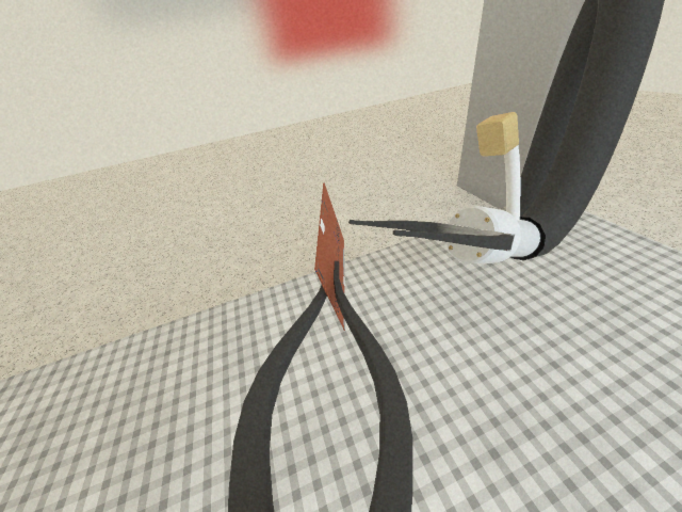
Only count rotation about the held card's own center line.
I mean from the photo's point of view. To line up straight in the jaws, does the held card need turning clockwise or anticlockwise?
Clockwise
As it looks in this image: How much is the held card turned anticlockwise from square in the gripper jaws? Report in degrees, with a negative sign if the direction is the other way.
+15.4
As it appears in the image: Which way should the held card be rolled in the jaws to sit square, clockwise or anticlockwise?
Clockwise
